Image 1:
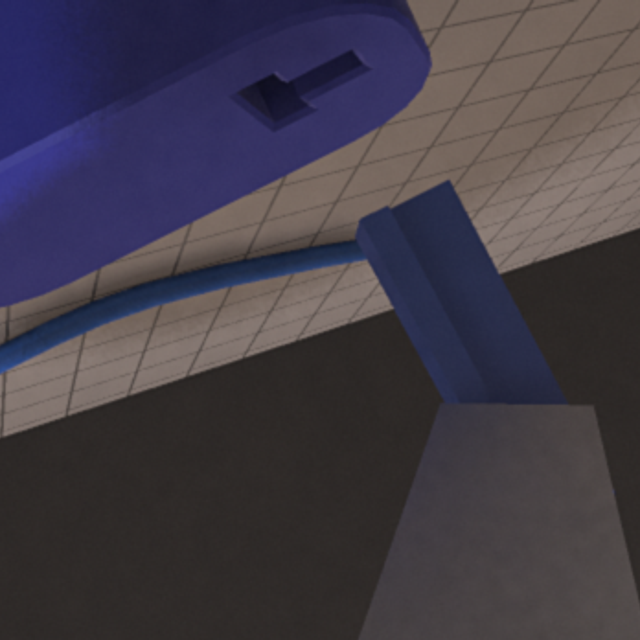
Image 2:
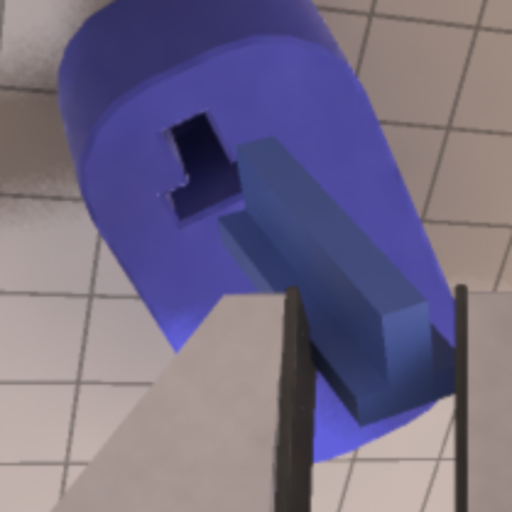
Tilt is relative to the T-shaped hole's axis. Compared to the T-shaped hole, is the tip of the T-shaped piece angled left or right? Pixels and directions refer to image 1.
Left.
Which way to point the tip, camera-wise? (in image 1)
Away from the camera.
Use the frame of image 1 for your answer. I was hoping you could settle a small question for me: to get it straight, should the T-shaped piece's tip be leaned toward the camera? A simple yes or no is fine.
No
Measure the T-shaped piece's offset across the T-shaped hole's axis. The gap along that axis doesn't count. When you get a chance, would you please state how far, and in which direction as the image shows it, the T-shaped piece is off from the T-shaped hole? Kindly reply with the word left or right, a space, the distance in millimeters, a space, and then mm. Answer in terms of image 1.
right 3 mm
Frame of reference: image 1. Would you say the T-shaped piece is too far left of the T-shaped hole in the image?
No
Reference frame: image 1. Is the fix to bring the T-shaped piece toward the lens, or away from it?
Toward the lens, 4 mm.
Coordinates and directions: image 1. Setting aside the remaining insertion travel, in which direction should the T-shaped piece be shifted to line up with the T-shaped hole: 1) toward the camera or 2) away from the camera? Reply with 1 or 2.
1
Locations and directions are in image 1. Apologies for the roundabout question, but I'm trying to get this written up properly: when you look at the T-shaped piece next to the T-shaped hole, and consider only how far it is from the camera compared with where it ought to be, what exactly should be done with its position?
Move it closer to the camera
